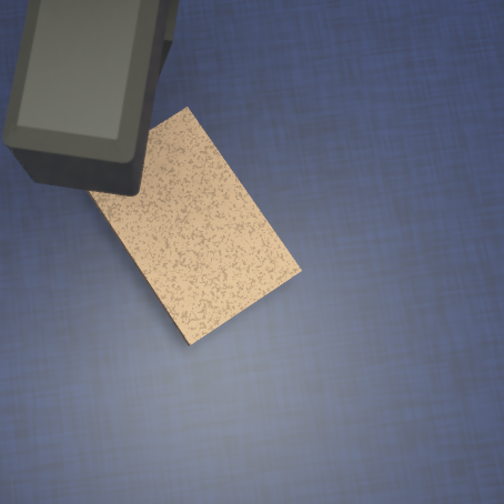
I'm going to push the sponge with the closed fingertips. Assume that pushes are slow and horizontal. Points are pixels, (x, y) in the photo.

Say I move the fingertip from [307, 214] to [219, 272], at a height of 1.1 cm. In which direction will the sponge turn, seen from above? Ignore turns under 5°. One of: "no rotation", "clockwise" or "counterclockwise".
clockwise
